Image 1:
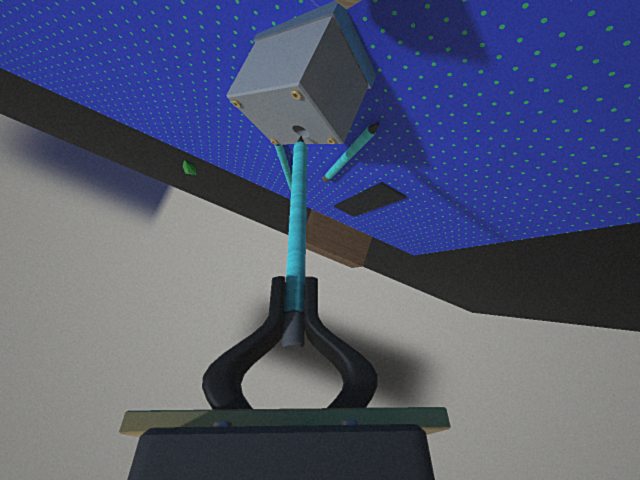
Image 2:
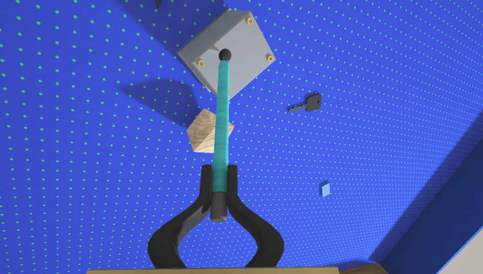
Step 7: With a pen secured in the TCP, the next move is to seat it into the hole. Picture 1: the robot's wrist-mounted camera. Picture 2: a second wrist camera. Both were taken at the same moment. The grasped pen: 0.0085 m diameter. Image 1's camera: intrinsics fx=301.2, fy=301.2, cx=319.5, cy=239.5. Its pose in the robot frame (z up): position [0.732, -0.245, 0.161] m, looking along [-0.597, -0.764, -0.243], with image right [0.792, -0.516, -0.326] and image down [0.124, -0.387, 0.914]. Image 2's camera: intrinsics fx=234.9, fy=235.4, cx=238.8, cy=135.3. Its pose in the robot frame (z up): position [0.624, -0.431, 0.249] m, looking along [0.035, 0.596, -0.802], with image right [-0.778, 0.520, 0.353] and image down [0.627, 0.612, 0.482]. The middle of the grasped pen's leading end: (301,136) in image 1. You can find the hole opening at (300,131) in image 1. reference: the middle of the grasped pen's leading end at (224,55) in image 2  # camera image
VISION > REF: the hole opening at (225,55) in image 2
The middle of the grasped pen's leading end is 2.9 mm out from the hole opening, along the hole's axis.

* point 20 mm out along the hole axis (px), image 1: (288,157)
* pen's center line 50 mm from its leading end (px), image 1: (299,190)
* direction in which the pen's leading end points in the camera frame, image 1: [-0.02, -0.80, 0.60]
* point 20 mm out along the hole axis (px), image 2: (234,59)
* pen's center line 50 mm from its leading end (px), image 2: (222,98)
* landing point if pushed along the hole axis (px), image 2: (223,55)
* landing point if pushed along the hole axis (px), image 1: (302,132)

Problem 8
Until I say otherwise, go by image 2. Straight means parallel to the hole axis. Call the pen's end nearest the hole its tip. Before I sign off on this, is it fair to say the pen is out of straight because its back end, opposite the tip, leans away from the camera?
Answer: No

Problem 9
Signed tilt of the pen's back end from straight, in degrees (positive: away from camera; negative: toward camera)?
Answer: -9°
